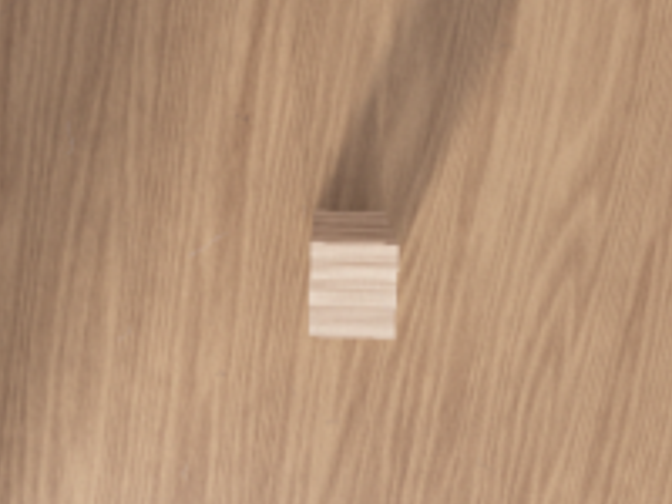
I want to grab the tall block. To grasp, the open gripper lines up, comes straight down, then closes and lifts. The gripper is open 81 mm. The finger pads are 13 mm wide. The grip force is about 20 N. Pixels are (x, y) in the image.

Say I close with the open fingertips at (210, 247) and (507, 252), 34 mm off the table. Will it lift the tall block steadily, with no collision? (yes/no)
yes
